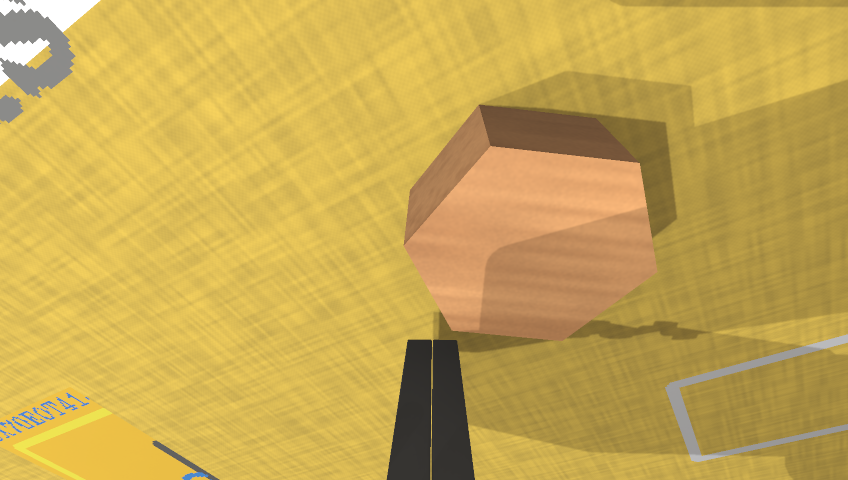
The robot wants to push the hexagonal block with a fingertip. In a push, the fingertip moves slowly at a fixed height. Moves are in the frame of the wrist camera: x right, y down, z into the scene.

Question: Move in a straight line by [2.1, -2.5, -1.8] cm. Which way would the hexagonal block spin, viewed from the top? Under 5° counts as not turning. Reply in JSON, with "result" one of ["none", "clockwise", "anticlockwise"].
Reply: {"result": "anticlockwise"}

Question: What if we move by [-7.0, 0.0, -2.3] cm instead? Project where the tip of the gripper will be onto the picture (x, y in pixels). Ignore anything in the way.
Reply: [51, 406]
